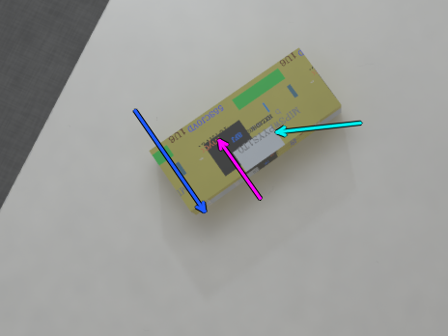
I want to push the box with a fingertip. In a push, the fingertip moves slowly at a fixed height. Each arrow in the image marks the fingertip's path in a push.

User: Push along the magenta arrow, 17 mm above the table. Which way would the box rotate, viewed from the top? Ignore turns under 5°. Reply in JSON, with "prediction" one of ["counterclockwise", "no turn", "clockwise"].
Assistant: {"prediction": "clockwise"}
